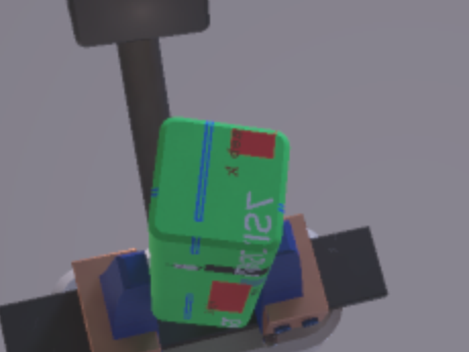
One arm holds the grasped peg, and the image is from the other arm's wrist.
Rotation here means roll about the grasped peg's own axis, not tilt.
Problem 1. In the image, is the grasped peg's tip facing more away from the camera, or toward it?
Toward

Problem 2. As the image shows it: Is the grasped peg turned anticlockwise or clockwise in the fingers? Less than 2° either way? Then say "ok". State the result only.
Clockwise

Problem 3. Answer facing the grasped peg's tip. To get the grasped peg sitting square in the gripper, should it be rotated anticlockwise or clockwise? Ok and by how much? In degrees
20° anticlockwise

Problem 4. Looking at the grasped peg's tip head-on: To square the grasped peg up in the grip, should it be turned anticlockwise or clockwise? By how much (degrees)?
20° anticlockwise

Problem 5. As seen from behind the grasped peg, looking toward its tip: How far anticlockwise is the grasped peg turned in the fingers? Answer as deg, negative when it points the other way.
20
